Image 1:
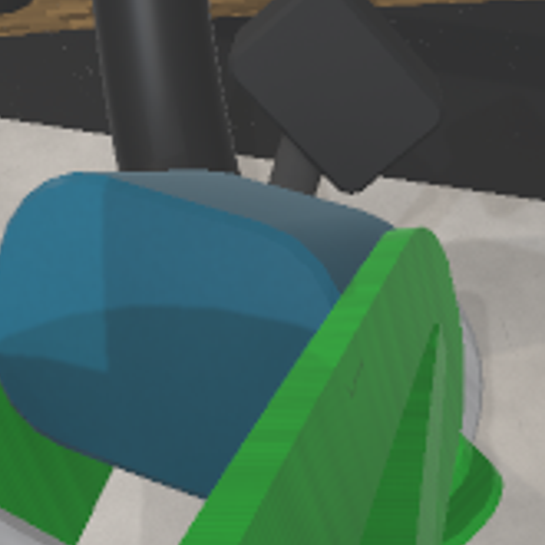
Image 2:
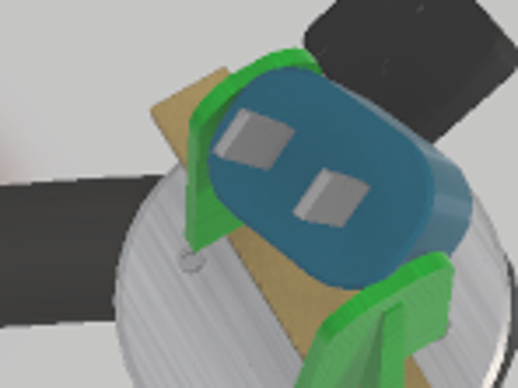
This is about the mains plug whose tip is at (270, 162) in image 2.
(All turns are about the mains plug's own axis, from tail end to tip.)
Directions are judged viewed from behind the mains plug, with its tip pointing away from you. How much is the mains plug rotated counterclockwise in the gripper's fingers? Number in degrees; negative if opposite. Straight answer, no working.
-19
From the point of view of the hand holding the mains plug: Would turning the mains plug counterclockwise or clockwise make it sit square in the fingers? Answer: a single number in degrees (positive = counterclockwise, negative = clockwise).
19
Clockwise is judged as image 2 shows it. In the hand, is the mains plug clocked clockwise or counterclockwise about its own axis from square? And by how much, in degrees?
Counterclockwise, 19 degrees
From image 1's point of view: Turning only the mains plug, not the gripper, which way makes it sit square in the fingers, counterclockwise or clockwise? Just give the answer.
Counterclockwise
